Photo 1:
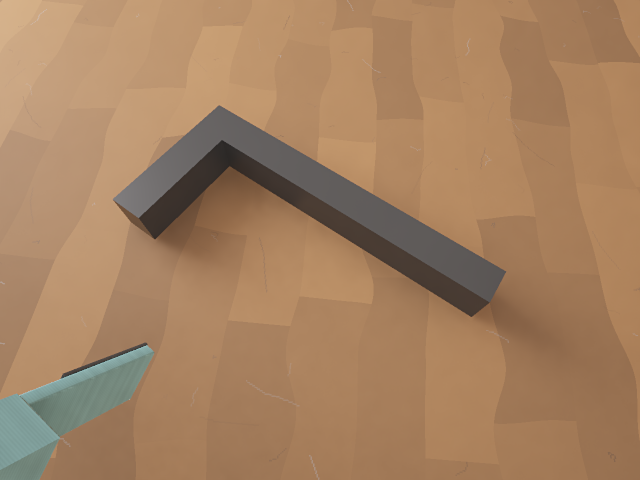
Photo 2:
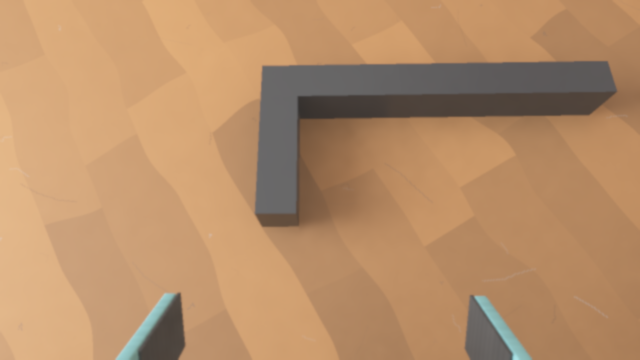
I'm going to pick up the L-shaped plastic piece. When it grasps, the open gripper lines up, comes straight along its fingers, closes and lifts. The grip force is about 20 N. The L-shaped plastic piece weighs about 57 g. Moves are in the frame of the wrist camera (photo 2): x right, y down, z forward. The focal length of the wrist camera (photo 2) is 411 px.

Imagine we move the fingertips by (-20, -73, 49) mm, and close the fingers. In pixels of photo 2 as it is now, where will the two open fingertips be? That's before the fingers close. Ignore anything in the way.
(175, 105) and (376, 106)

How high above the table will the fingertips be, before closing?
22 mm

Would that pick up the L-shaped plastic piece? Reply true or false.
true
